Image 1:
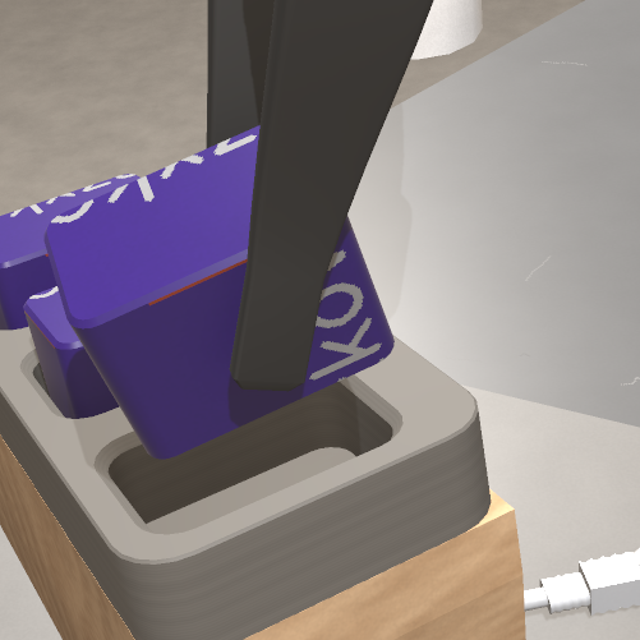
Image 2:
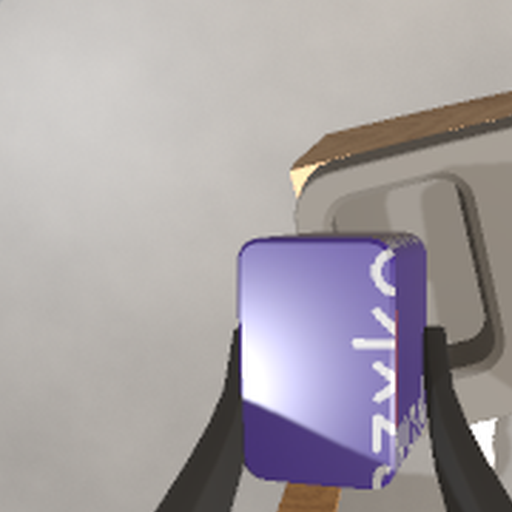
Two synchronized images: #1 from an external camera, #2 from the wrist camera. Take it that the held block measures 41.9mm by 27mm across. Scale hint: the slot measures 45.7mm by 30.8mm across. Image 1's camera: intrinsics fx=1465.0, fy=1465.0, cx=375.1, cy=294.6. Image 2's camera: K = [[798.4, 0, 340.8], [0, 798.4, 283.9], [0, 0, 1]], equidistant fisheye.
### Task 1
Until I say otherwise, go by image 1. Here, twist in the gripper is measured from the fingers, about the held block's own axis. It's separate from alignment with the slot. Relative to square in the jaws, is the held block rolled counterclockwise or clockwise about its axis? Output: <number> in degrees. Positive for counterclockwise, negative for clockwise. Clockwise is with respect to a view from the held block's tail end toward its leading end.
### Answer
0
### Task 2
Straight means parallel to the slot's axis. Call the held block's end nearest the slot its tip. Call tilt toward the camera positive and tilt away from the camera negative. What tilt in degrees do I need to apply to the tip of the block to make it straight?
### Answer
+15°
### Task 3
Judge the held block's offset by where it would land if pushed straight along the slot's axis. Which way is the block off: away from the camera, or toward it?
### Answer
toward
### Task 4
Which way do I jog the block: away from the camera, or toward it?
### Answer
away
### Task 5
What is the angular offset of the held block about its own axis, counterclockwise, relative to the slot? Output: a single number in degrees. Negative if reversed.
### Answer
-13
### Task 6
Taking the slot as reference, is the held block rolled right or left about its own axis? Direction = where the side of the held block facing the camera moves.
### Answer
left
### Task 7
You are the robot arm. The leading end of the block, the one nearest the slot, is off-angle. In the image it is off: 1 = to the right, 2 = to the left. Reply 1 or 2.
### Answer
1
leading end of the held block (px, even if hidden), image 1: [254, 356]
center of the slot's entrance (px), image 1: [247, 440]
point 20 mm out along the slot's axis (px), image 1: [225, 342]
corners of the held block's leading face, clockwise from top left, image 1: [122, 358], [344, 257], [396, 354], [157, 464]
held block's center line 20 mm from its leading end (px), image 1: [213, 270]
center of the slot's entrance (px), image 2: [416, 287]
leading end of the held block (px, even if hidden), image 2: [360, 336]
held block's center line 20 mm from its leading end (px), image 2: [333, 353]
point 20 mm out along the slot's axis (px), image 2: [424, 315]
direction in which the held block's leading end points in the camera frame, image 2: [0.26, -0.09, 0.96]
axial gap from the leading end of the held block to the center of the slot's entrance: 23 mm
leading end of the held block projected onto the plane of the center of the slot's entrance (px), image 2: [359, 301]
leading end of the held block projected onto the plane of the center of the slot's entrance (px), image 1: [280, 475]
